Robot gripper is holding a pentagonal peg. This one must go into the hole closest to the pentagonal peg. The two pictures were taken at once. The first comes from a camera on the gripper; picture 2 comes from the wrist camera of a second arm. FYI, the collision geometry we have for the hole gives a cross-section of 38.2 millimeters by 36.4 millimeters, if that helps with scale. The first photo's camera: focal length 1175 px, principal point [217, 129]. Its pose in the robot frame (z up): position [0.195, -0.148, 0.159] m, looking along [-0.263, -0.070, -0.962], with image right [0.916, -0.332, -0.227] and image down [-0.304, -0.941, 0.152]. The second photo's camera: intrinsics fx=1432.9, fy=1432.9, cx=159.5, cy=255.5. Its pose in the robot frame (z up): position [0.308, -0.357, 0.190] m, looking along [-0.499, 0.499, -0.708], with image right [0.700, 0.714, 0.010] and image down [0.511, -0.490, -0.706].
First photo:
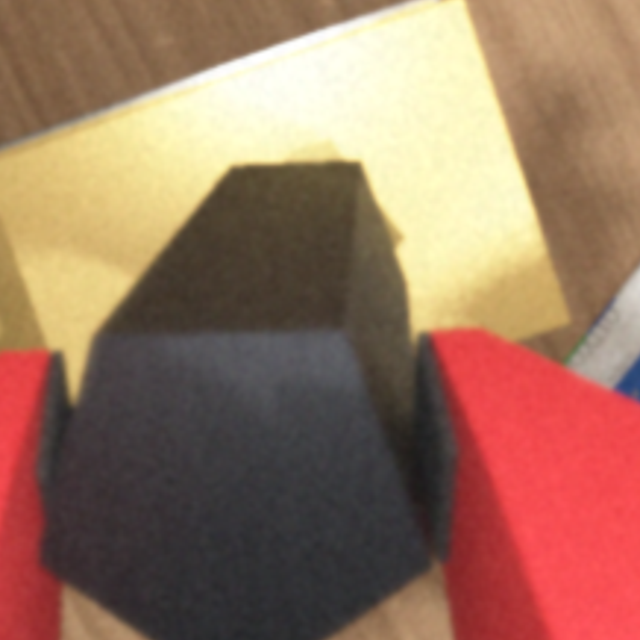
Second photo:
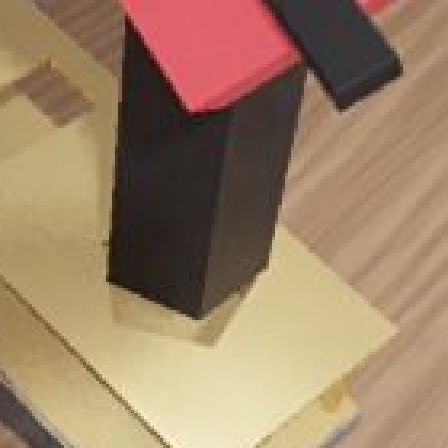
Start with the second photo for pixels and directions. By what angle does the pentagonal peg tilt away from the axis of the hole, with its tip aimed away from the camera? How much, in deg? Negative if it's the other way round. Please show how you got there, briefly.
Tip at [182, 254]
30 mm back along its center line: [194, 164]
If it were straight, that would be at [205, 172]
The difference has a component of 5.8 px further from the camera
At about 3.49 px/mm, that's 5.8 / 3.49 = 1.7 mm
Its back end leans asin(1.7 / 30) = 3° that way, so its tip points nearer to the camera
=> -3
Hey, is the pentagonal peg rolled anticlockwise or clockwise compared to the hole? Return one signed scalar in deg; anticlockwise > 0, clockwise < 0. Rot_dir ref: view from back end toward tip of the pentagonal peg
-16
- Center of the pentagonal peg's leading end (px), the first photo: [300, 249]
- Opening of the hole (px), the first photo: [298, 239]
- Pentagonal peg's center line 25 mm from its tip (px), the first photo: [289, 284]
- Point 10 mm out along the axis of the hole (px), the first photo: [300, 249]
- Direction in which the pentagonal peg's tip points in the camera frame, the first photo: [0.14, -0.12, 0.98]
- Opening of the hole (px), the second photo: [175, 280]
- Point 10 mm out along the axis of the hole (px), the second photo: [182, 256]
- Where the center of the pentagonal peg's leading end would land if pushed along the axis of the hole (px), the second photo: [175, 280]
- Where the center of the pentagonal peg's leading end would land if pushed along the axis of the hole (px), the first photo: [298, 239]
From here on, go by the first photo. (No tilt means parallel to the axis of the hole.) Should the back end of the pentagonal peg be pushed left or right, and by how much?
Right, 6°
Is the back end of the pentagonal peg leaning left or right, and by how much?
Left, 6°
